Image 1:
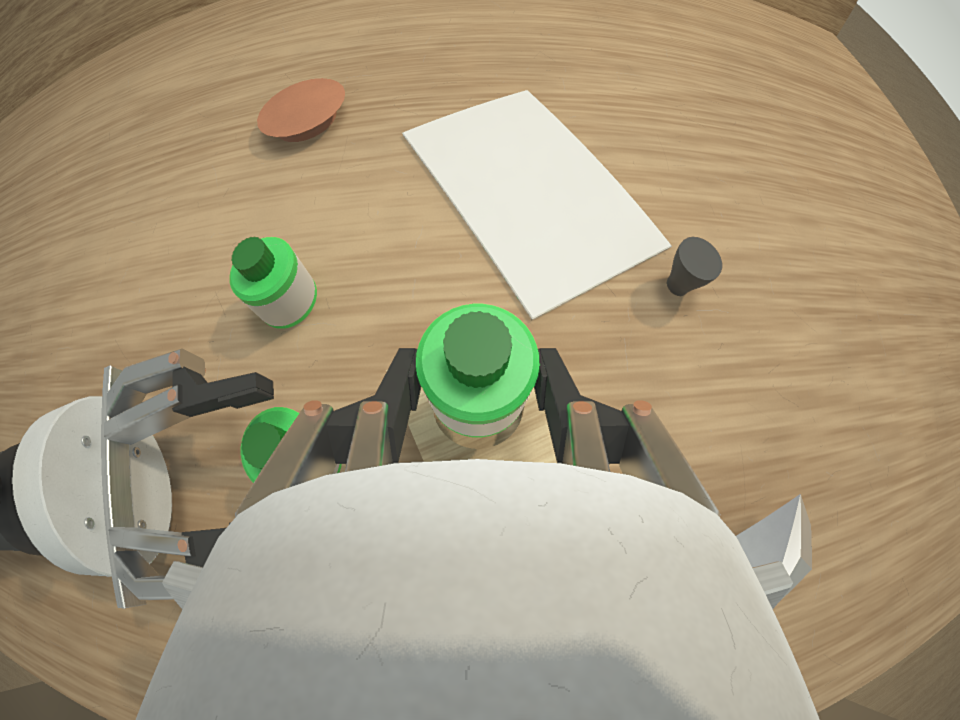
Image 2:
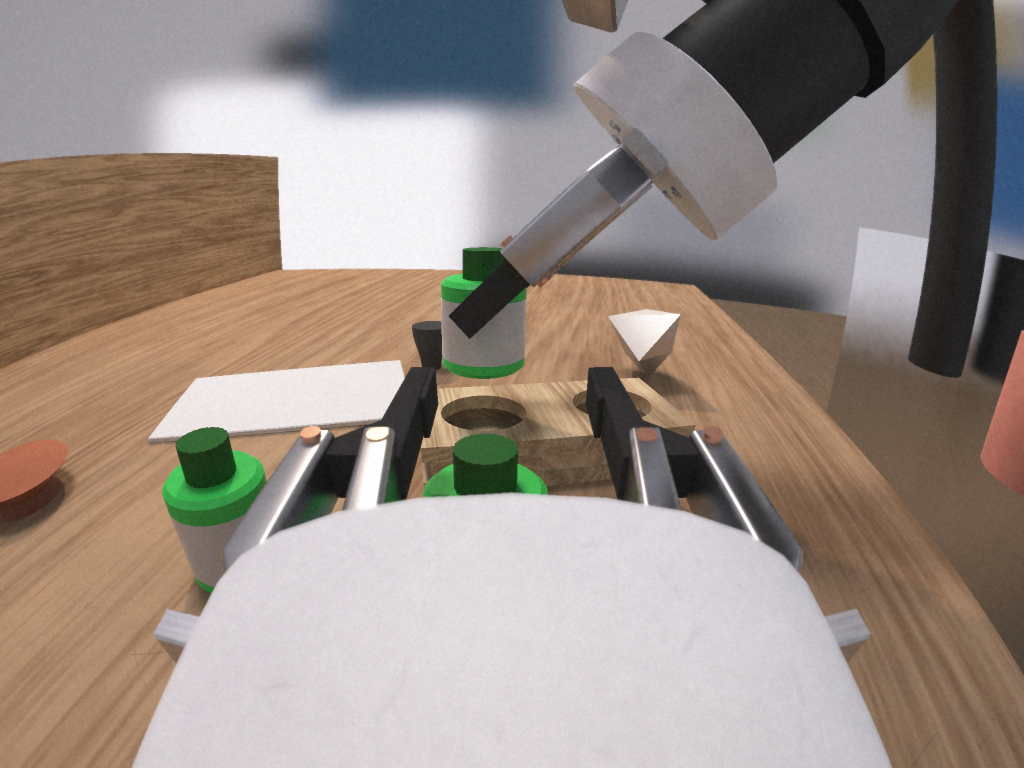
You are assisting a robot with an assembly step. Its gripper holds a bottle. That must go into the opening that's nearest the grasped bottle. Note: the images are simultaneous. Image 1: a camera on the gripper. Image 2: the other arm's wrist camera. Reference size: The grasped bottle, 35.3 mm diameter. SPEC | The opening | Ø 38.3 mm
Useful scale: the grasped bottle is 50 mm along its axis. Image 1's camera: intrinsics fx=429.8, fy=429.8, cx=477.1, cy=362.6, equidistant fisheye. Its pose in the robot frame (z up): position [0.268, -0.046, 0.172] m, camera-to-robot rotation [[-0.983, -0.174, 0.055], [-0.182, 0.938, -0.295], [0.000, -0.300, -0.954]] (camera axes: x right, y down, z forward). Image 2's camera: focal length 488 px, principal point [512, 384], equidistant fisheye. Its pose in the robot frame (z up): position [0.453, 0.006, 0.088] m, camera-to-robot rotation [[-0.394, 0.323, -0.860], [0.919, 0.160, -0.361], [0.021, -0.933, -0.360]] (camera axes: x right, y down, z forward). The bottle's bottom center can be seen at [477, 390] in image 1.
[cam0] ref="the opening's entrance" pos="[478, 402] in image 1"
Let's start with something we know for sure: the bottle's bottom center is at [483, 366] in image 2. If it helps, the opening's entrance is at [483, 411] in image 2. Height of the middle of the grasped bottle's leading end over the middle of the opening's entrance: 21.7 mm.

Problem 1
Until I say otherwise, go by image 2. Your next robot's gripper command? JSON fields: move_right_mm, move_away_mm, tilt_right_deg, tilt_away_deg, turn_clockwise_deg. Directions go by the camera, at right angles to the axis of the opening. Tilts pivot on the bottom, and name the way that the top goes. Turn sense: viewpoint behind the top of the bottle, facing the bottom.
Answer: {"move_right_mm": 0.1, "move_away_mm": 0.3, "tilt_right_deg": 0, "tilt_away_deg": 0, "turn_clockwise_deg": 0}
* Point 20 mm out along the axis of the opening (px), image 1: [478, 391]
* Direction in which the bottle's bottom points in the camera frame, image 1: [0.00, 0.30, 0.95]
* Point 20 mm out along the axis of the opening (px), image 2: [483, 369]
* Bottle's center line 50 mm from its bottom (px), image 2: [484, 249]
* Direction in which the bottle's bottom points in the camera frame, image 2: [-0.02, 0.93, 0.36]
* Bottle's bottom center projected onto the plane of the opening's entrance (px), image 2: [483, 412]
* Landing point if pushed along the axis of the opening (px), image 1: [477, 402]
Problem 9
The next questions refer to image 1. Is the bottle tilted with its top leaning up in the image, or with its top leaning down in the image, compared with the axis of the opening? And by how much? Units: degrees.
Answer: 0 degrees
